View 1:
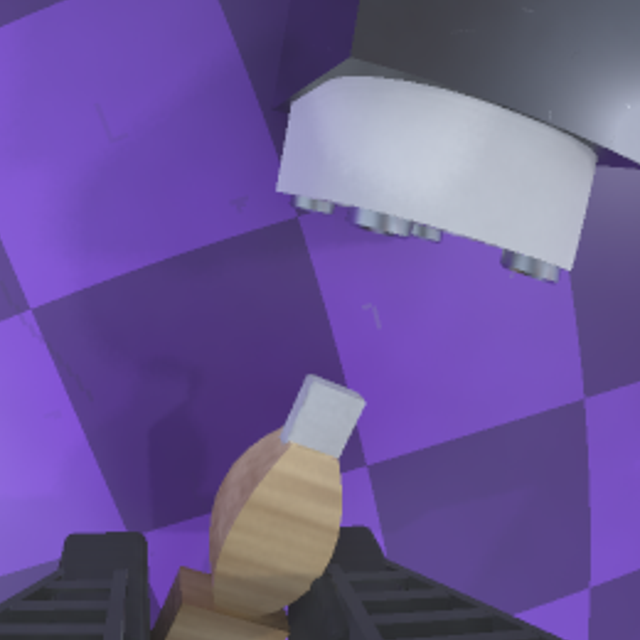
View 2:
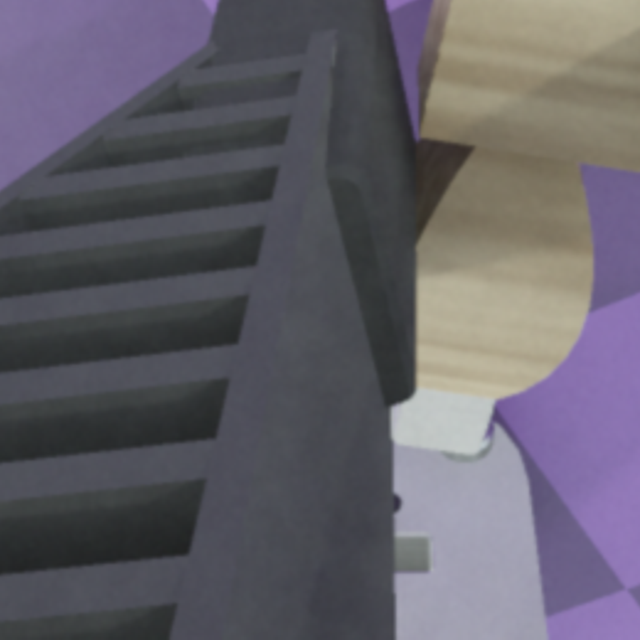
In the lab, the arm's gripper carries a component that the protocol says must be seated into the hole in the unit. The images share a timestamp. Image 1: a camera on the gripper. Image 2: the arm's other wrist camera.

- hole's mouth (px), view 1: (393, 217)
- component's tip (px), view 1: (337, 387)
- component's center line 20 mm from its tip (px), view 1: (266, 535)
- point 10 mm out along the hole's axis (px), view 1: (374, 302)
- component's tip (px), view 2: (435, 433)
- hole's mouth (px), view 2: (391, 552)
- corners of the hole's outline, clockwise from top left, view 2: (351, 535), (431, 534), (433, 570), (350, 571)
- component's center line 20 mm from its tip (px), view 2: (492, 232)
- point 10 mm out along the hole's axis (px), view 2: (391, 472)
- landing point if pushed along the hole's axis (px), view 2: (431, 599)
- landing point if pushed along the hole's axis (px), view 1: (377, 213)
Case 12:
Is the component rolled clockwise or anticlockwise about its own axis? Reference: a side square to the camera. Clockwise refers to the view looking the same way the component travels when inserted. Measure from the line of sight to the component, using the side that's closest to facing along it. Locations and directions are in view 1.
clockwise
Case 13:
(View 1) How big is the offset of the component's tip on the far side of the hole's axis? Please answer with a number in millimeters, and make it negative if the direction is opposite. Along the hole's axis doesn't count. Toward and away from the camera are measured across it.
-5.1
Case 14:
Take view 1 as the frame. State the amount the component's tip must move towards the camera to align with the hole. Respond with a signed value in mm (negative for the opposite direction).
-5.1
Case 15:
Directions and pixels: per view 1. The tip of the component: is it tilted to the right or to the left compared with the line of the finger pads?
right
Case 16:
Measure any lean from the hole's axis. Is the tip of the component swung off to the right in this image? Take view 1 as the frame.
Yes.
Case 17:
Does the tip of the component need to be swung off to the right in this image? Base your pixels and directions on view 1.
No.
